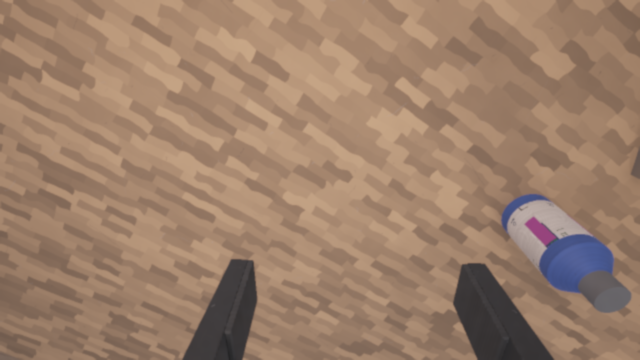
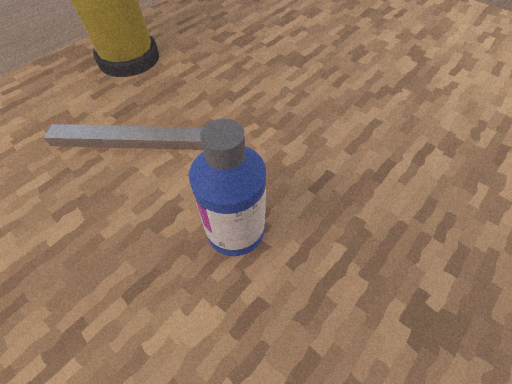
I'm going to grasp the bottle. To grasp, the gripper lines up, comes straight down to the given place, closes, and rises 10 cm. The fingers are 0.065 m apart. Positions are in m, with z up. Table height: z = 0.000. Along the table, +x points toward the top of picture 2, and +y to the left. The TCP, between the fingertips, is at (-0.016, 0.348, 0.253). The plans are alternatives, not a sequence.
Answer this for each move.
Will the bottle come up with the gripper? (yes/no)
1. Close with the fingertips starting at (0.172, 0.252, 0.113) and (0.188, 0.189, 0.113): no
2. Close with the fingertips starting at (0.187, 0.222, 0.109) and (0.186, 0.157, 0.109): yes
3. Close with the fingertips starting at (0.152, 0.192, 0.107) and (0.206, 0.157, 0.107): no
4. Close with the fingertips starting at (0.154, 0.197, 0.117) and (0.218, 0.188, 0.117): yes
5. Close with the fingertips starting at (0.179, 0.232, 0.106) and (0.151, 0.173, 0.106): no
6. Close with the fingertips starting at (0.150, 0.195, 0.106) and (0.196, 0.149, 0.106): no
